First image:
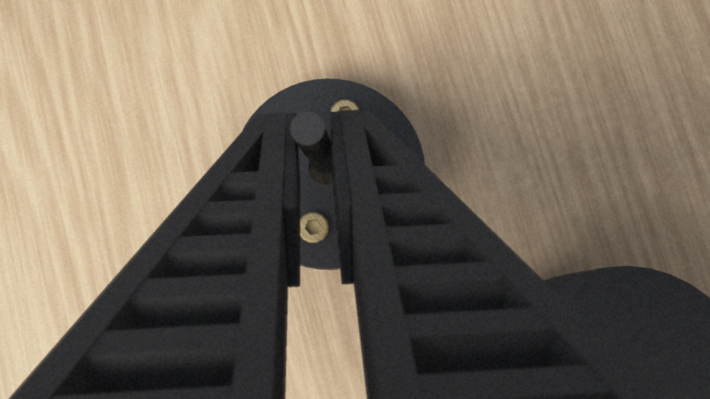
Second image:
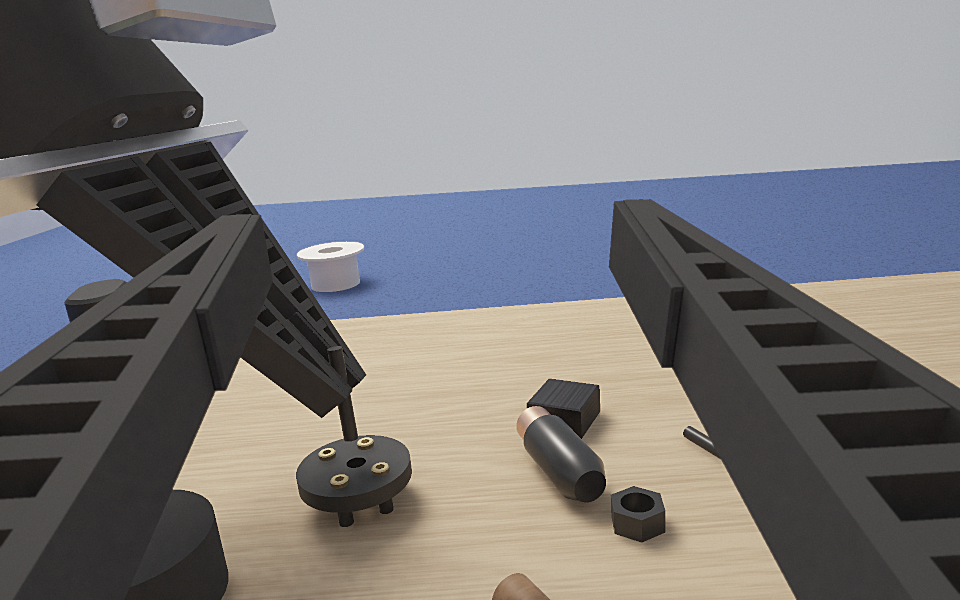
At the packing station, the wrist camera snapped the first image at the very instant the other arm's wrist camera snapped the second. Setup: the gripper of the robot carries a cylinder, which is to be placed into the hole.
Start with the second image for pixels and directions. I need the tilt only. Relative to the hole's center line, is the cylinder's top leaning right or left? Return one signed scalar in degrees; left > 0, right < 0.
+1
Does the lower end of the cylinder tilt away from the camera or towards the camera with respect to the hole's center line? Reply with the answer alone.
Towards
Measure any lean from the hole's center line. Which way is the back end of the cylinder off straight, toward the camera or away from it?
Away from the camera, by 6°.
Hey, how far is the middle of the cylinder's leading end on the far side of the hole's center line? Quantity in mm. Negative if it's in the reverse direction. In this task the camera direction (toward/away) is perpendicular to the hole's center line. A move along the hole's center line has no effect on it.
+0.4
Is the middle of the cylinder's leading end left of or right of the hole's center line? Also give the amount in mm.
0.4 mm left
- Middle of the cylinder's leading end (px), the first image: [324, 161]
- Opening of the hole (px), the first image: [325, 168]
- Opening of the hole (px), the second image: [356, 462]
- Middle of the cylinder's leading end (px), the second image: [351, 438]
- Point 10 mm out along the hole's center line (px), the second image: [352, 437]
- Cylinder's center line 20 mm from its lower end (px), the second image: [341, 385]
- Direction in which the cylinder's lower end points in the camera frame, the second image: [0.13, 0.97, 0.21]
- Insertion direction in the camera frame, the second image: [0.08, 0.95, 0.31]
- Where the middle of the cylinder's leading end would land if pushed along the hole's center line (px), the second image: [354, 462]
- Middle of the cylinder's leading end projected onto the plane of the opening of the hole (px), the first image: [324, 170]
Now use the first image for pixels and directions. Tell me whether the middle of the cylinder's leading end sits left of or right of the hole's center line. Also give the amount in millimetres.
0.2 mm left
